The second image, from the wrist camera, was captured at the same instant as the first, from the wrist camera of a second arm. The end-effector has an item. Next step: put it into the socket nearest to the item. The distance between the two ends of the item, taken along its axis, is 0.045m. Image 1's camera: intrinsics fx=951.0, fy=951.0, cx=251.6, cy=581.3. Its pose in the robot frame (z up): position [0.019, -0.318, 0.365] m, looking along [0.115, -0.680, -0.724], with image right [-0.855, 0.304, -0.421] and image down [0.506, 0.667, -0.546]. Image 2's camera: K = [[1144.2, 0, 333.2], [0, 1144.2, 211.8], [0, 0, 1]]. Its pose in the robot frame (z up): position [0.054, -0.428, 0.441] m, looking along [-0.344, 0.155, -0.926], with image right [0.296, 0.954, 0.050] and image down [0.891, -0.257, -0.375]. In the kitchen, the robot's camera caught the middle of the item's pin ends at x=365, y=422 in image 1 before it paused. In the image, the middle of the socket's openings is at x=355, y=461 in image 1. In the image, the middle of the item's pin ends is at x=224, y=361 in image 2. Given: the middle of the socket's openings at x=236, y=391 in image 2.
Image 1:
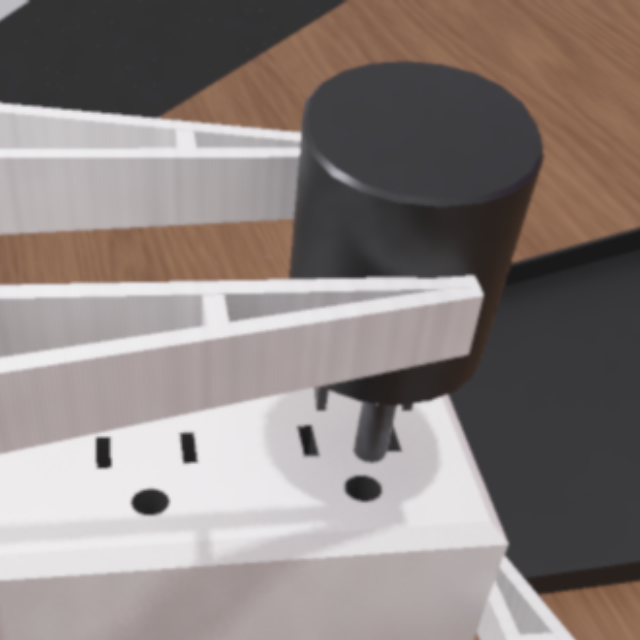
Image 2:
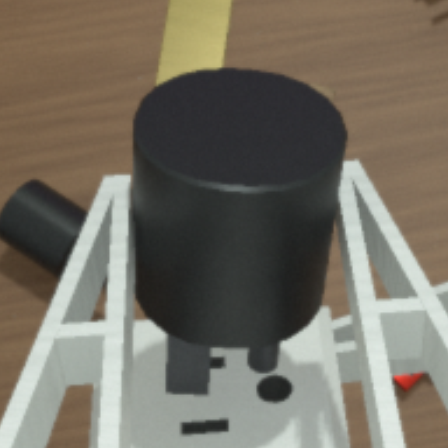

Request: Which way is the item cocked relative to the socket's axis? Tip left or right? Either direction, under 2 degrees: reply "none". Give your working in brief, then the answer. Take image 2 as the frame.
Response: Tip at x=224, y=361
30 mm back along its center line: x=234, y=214
If it were straight, that would be at x=211, y=213
The difference has a component of 23.7 px right
At about 7.42 px/mm, that's 23.7 / 7.42 = 3.2 mm
Its rear end leans asin(3.2 / 30) = 6° that way, so its tip points left
So: left
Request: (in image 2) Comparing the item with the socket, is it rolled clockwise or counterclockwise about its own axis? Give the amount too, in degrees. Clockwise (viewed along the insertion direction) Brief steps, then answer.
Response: Across its tip, its midline runs from x=169, y=358 to x=277, y=364
Matched to the socket, that would run from x=169, y=362 to x=277, y=361
So it's rolled about 5° clockwise
So: clockwise, 5 degrees
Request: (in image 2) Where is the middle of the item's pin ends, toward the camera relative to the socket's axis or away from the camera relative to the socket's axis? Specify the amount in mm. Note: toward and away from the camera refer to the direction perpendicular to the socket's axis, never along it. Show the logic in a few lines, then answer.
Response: Image 2: tip at x=224, y=361, socket at x=236, y=391
Image 1: tip at x=365, y=422, socket at x=355, y=461
Let g be the gap along the axis, d the offset away from image 2's camera, and s the offset to the right in image 2
s ≈ -1.6 mm
In image 2 it looks 4.7 mm out along the axis: 0.65 g + 0.76 d + 0.01 s = 4.7
In image 1 it looks 0.5 mm across the axis (right is positive): 0.95 d + 0.32 s = 0.5
Solving: g = 6.0 mm, d = 1.1 mm
So: away, 1.1 mm
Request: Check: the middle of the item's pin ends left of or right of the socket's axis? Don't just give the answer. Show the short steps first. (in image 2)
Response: Tip at x=224, y=361, socket at x=236, y=391
Gap along the axis ≈ 6.0 mm
Pushed straight in, it lands at x=226, y=387
Its miss has a component of 10.2 px left
Scale that way ≈ 6.45 px/mm
Offset = 10.2 / 6.45 = 1.6 mm
So: left
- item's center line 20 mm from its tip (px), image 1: x=386, y=313
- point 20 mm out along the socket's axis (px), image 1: x=372, y=349
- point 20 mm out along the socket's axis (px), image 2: x=229, y=301
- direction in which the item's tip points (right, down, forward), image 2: [-0.11, 0.75, 0.65]
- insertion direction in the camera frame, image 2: [0.00, 0.75, 0.66]
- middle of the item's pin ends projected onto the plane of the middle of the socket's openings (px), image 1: x=360, y=453
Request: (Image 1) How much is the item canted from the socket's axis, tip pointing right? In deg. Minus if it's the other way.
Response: -1
